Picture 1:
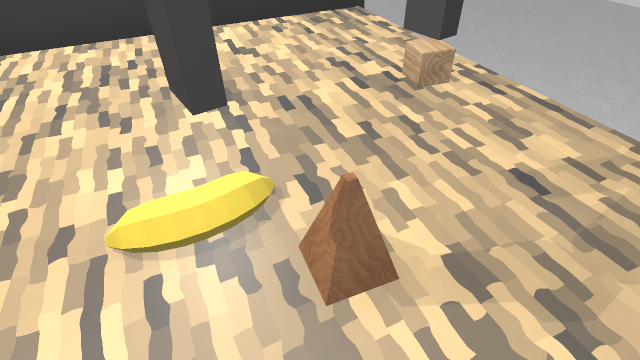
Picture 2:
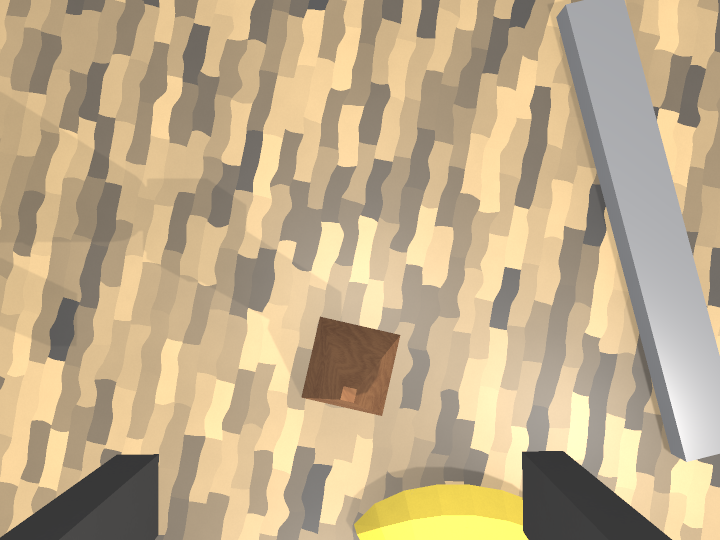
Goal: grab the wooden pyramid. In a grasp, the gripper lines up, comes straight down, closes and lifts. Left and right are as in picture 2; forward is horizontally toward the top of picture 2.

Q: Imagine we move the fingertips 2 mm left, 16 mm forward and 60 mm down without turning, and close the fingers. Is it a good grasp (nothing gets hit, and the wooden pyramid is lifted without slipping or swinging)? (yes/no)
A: yes

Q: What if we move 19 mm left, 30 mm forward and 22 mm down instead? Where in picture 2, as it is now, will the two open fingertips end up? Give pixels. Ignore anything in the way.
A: (133, 376) and (445, 374)

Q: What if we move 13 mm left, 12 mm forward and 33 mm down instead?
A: (162, 420) and (456, 417)

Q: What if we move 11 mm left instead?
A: (121, 494) and (485, 491)

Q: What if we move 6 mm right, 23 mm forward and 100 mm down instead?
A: (253, 361) and (465, 360)

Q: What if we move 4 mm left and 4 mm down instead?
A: (150, 487) and (503, 484)

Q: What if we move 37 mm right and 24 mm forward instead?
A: (281, 414) and (642, 412)

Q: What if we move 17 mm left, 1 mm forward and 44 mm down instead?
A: (164, 441) and (441, 439)
